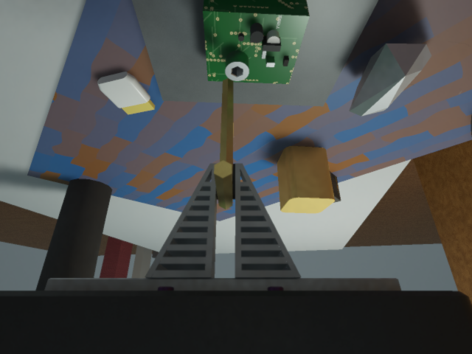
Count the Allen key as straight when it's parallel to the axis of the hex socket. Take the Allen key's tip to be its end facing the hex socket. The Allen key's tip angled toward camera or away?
away
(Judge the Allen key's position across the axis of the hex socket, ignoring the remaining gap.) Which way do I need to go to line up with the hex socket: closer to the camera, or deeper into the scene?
Deeper into the scene.
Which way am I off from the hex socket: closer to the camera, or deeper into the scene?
Closer to the camera.
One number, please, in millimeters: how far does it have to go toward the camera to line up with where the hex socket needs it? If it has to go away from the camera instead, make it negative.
-2 mm
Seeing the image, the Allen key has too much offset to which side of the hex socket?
The left
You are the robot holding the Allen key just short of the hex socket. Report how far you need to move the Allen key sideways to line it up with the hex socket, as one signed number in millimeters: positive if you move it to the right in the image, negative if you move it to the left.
+5 mm
